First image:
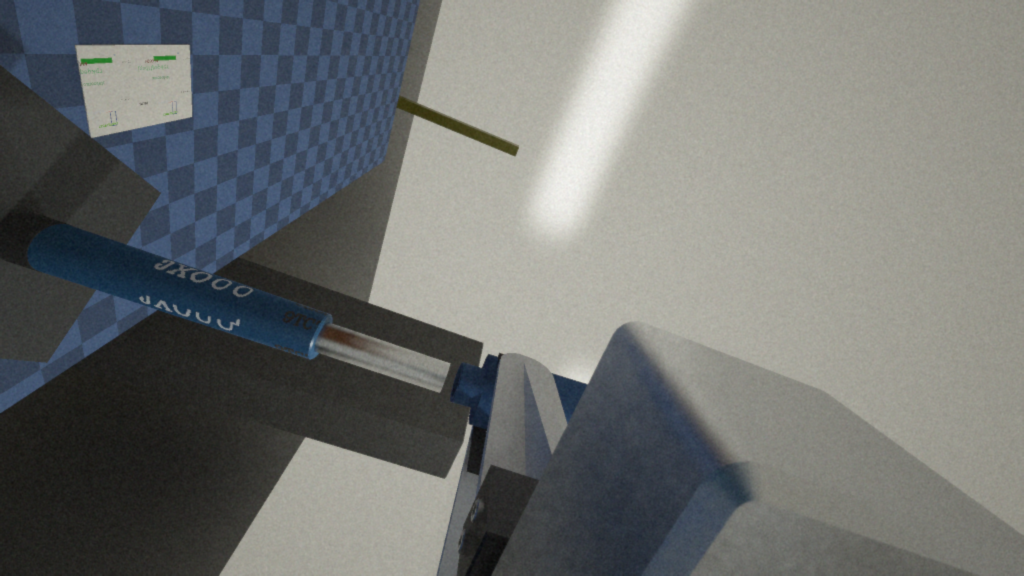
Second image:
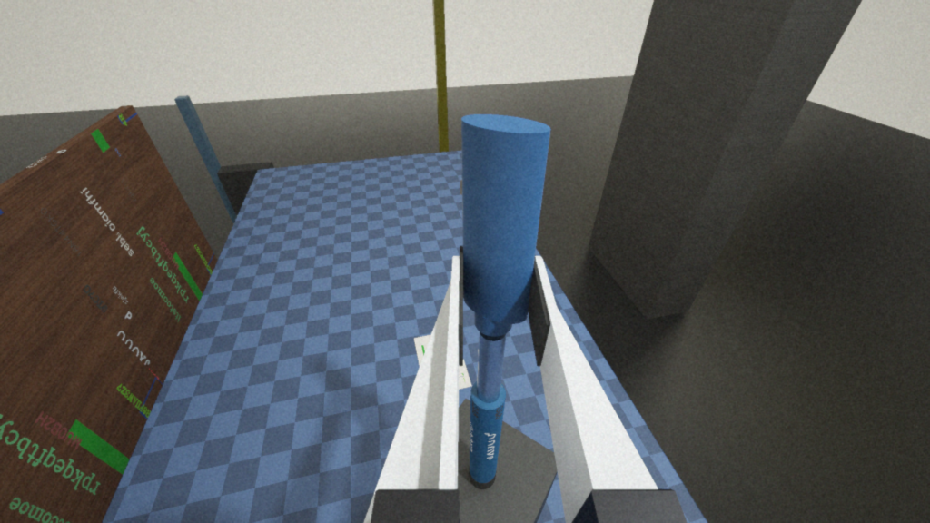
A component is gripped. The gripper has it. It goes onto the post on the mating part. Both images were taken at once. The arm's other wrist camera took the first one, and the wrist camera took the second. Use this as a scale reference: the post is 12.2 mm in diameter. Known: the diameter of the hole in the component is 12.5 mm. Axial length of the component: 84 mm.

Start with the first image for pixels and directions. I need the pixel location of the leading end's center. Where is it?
(456, 381)

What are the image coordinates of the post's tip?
(445, 377)

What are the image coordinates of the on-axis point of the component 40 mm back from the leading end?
(545, 407)

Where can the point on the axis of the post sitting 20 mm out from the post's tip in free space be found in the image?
(491, 393)

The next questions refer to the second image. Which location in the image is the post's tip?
(492, 330)

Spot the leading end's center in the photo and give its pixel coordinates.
(493, 322)

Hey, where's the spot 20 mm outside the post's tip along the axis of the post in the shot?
(495, 298)

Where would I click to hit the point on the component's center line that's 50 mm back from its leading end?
(498, 222)

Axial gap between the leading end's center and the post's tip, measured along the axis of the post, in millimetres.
4.9 mm

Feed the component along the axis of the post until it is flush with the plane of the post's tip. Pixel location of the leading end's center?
(492, 330)

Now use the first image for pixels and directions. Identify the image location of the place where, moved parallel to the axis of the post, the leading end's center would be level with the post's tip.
(445, 377)

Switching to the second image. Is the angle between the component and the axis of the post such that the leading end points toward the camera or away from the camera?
toward

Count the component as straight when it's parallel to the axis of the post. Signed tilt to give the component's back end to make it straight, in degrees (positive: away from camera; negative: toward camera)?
-4°

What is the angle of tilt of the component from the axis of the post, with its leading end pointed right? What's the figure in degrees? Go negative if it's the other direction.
+1

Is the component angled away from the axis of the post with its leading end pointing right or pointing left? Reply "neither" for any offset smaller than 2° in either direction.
neither
